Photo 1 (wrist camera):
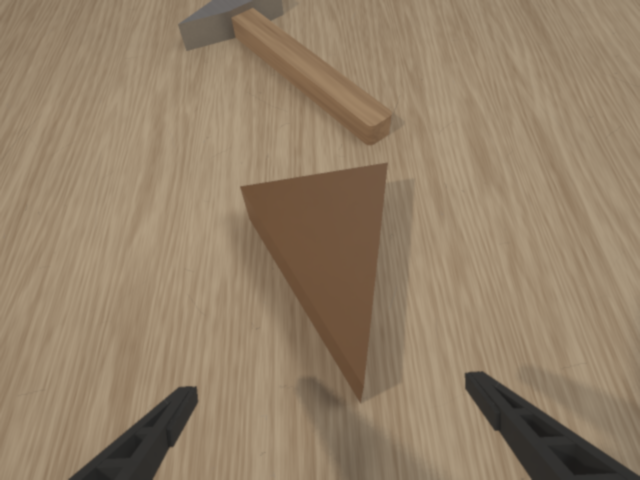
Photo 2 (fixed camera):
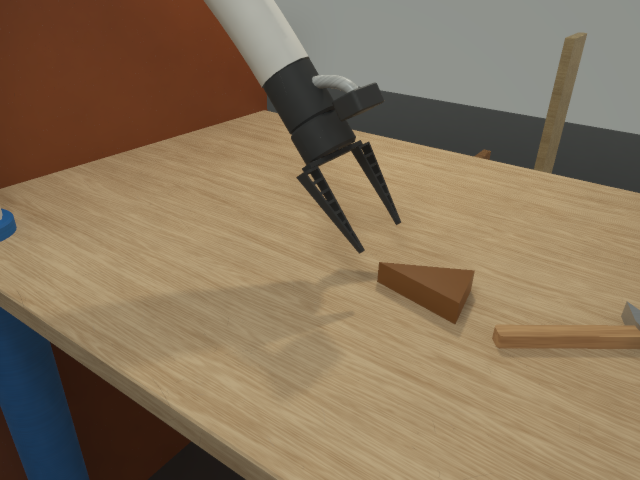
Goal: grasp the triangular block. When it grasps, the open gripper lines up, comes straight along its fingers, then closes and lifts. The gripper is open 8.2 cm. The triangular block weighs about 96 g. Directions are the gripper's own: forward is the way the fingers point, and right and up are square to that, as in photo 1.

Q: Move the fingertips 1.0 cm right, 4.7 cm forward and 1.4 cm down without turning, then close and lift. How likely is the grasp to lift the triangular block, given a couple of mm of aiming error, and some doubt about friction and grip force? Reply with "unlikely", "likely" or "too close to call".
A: too close to call
